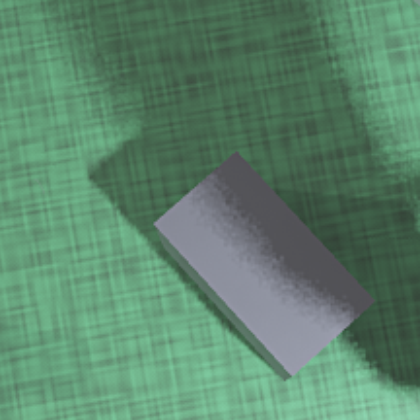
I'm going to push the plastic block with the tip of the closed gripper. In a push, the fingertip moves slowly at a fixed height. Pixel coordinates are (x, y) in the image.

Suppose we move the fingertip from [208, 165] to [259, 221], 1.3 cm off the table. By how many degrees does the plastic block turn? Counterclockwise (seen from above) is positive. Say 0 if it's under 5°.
-19
